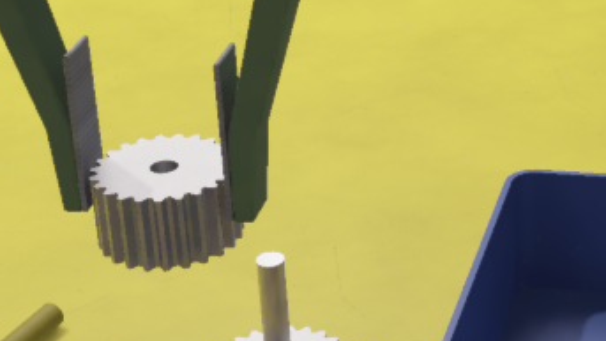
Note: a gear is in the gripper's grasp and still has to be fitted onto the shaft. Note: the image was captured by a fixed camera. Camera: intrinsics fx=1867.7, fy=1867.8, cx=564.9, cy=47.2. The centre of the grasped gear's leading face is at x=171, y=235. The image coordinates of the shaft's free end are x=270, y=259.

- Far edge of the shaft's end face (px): x=269, y=252
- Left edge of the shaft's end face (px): x=256, y=260
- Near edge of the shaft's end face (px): x=271, y=266
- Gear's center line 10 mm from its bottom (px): x=167, y=198
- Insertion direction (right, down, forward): [0.01, 0.91, 0.41]
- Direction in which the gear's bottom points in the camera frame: [0.02, 0.91, 0.40]
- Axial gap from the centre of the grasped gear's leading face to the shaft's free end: 3 mm
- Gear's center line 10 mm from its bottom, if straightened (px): x=167, y=198
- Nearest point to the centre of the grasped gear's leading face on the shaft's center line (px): x=269, y=249
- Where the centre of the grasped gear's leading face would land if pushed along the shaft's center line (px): x=173, y=244

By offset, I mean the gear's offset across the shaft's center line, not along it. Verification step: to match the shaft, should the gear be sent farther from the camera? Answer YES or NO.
NO

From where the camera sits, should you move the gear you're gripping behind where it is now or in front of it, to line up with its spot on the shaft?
In front

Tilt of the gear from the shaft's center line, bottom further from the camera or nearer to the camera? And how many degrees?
0°

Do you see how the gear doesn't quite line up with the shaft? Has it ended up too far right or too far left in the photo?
It's ended up too far left.

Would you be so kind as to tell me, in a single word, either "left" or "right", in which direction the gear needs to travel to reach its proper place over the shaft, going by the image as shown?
right
